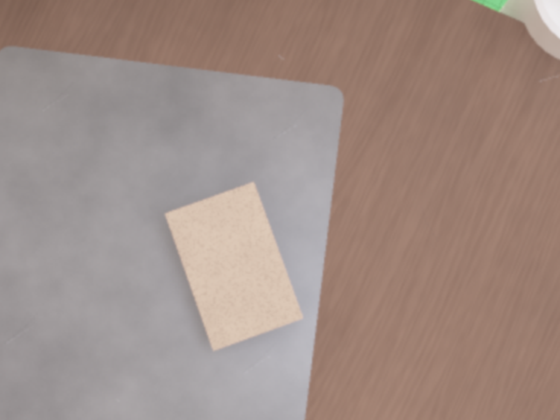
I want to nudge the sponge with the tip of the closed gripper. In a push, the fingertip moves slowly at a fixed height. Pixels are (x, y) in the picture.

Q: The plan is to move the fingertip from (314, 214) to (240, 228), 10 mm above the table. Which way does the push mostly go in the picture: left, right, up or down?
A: left

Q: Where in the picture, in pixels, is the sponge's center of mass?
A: (235, 267)

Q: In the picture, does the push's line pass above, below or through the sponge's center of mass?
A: Above it

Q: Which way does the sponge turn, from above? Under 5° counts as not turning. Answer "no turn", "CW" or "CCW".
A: CCW
